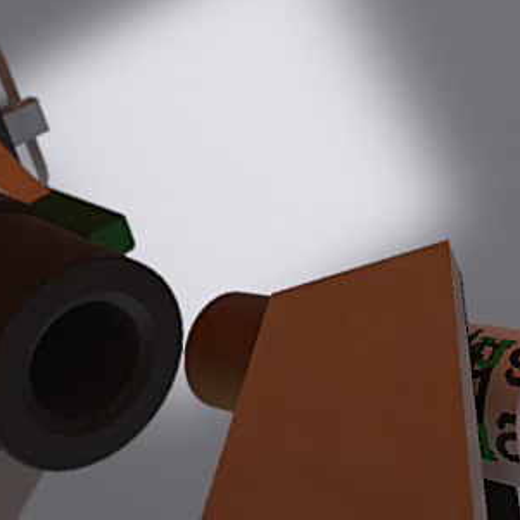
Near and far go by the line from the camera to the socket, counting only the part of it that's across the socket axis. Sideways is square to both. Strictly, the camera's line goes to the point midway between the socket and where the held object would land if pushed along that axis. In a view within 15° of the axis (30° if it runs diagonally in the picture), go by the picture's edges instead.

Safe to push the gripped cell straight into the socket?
No. Tilt the gripped cell's back end 9° down in the image, pivoting on its tip. Move the gripped cell 9 mm down in the image and 6 mm towards the camera. Then slide it straight in.

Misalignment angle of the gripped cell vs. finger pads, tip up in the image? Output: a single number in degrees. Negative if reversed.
2

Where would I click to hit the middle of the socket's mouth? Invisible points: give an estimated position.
[92, 362]

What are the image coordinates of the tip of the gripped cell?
[227, 348]

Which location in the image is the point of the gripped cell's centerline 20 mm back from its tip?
[337, 369]

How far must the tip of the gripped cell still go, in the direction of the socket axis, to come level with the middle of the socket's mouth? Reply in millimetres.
16 mm

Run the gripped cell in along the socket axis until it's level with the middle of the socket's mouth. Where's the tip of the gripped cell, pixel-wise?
[161, 315]
